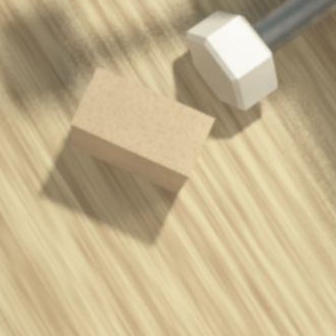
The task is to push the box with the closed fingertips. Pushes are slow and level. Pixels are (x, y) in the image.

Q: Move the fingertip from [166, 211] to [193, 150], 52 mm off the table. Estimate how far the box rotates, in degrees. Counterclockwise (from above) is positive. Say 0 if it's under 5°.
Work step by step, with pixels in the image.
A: In the image, it goes mostly up.
The center of mass is at [139, 133]. Projected to the push's height, it's at [141, 125].
The push's line passes right of the center of mass.
Pushing up, right of the center of mass, turns it counterclockwise.
Answer: 32
